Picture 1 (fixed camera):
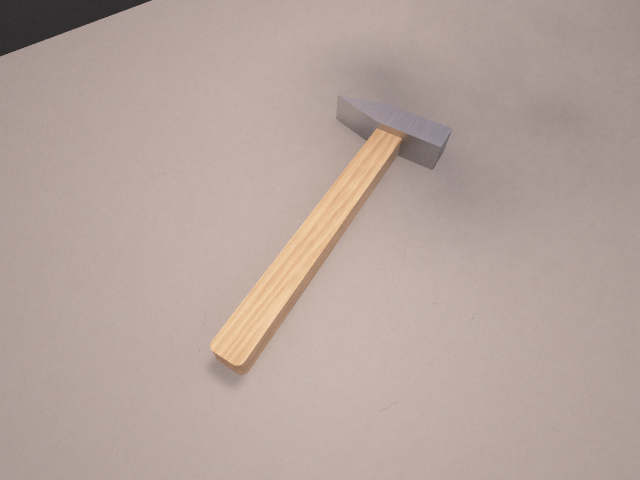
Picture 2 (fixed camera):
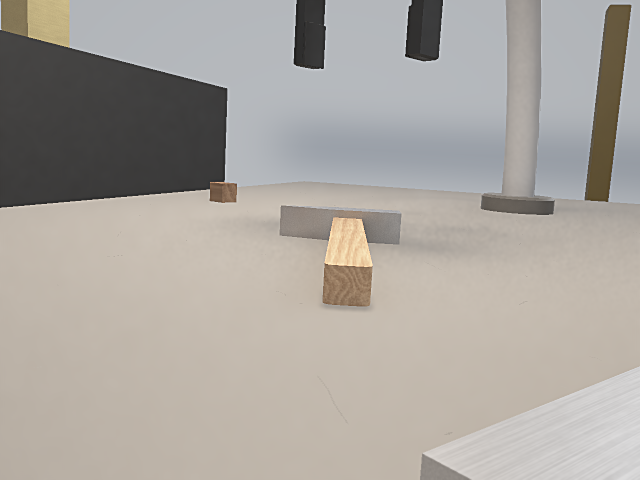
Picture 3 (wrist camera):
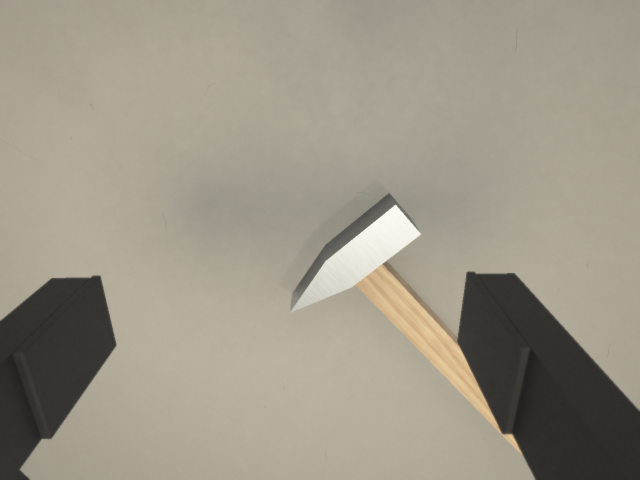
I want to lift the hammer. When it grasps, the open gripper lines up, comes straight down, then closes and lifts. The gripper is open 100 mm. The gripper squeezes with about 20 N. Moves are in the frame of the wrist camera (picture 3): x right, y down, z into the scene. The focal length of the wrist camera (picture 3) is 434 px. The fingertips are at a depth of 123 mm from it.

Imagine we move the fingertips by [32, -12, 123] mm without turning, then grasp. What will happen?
It's held firmly, and lifts cleanly.
